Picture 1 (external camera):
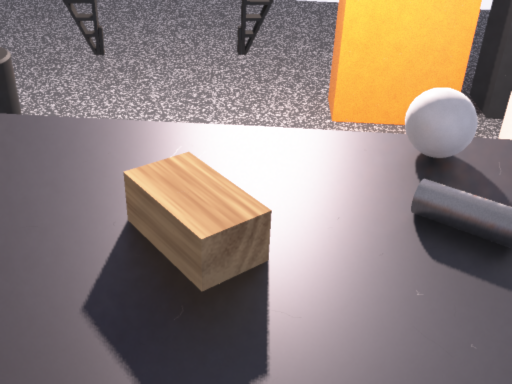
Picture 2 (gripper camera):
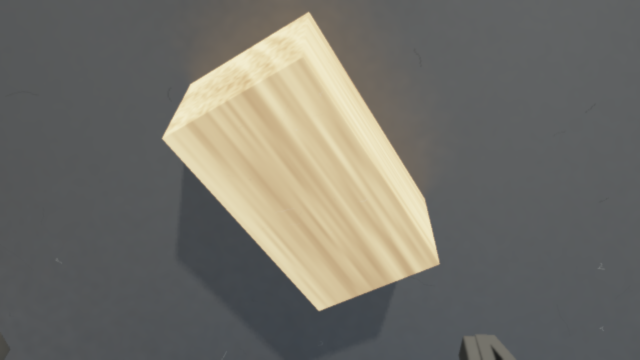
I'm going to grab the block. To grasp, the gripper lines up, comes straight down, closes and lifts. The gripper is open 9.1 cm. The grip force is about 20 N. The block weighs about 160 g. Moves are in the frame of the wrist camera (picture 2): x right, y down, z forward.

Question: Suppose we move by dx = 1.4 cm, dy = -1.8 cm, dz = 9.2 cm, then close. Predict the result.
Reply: The fingers miss it, and close on air.

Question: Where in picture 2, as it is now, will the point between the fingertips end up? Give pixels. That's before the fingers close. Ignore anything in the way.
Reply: [309, 217]

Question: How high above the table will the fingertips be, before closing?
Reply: 4.7 cm

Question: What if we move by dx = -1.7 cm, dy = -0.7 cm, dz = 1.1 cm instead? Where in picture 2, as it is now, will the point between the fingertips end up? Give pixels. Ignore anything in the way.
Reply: [162, 292]
